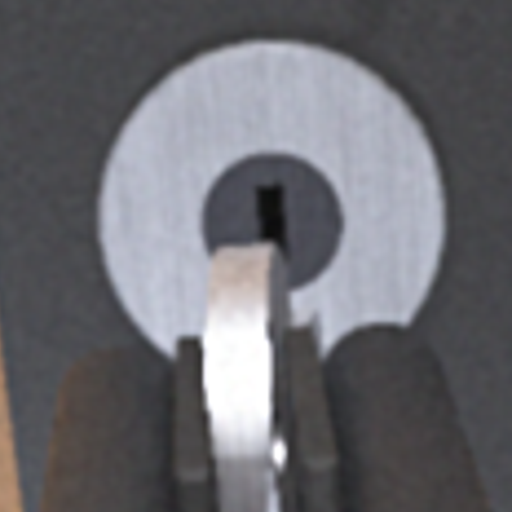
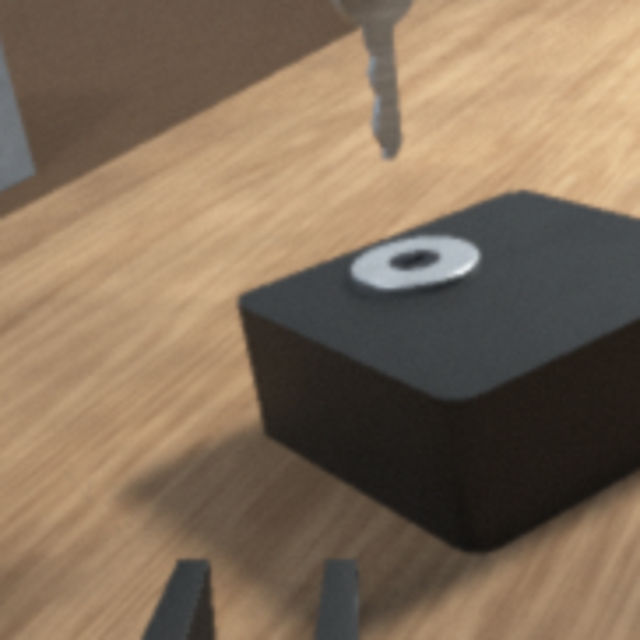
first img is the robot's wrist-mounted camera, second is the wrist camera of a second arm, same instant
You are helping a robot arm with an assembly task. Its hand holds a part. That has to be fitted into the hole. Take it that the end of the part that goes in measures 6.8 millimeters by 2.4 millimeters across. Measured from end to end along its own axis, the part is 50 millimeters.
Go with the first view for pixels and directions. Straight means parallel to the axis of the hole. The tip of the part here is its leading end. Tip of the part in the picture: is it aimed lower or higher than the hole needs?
lower
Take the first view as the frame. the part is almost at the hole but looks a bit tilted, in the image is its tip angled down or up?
its tip is angled down.
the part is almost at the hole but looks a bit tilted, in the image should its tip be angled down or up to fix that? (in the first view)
its tip should be angled up.
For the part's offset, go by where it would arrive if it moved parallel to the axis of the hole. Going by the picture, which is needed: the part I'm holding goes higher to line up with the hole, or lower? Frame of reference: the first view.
higher
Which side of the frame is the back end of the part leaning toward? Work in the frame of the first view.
Left
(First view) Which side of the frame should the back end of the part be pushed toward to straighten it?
Right
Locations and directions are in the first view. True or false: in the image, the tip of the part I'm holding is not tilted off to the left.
True
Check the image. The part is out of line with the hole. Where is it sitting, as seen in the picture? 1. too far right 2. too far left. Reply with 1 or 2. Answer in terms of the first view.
1
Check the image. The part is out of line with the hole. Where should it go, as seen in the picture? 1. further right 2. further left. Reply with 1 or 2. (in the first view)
2
